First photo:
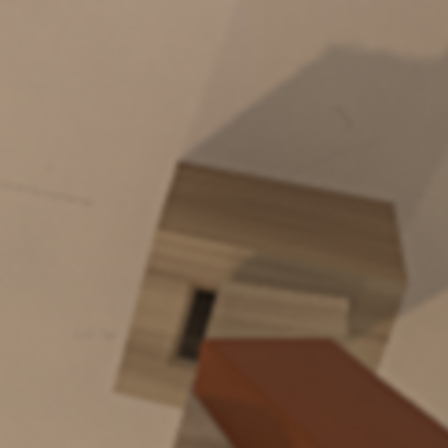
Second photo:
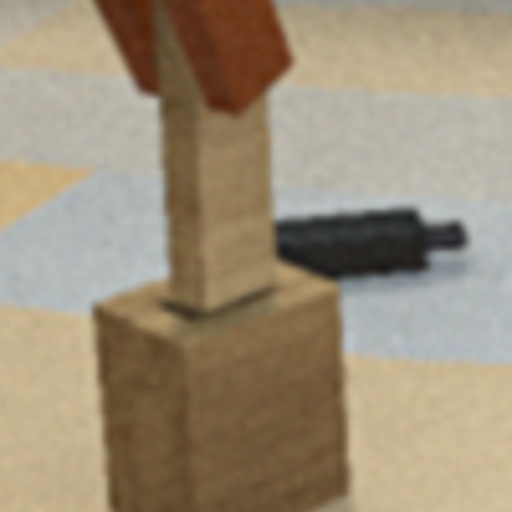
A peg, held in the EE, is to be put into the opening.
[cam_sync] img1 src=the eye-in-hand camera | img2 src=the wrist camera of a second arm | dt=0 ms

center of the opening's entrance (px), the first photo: (252, 341)
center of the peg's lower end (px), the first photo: (278, 319)
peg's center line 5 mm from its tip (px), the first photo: (275, 337)
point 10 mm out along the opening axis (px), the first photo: (249, 377)
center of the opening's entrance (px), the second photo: (216, 294)
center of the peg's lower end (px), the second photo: (223, 291)
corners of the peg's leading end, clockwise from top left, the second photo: (169, 299), (239, 272), (276, 283), (206, 311)
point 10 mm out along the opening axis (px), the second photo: (211, 221)
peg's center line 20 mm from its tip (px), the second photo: (216, 139)
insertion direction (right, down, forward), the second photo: [0.04, 0.96, 0.27]
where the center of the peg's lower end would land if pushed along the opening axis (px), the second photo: (224, 306)
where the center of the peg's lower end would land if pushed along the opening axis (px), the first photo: (278, 312)
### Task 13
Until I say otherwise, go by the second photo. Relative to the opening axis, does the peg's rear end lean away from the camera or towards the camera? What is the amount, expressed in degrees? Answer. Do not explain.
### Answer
away, 2 degrees
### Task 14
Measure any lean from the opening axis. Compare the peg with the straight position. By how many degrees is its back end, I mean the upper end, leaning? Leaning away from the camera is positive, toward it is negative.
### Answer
+2°
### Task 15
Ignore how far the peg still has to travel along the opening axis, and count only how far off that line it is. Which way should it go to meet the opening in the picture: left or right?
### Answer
Left
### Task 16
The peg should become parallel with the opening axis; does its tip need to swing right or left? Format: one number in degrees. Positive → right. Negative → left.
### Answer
1
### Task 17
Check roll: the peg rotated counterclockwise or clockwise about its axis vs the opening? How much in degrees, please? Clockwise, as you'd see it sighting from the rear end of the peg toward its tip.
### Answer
counterclockwise, 6 degrees
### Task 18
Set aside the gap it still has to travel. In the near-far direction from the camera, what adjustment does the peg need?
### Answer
Move it farther from the camera.
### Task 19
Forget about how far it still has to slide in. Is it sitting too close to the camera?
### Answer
Yes
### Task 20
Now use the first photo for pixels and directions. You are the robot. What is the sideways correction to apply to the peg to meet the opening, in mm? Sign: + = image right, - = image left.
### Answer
-2.3 mm
